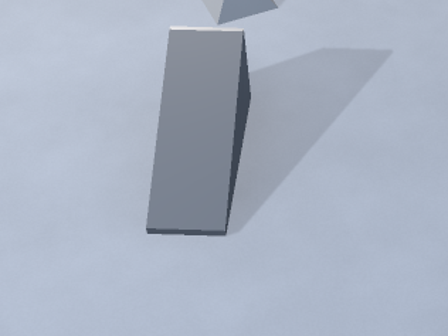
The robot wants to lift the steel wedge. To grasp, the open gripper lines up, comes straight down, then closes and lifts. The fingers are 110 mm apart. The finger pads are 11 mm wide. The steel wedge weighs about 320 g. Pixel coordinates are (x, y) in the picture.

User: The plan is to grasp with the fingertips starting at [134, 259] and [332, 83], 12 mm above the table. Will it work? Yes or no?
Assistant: No
